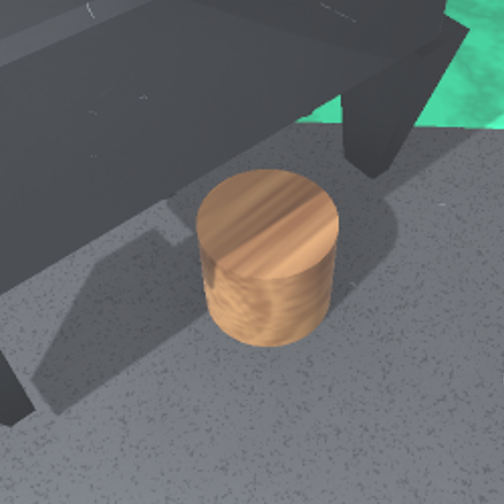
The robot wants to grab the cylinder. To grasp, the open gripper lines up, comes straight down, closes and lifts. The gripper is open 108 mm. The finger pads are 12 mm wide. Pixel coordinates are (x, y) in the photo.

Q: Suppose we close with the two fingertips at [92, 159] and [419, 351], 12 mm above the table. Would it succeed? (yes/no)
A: yes
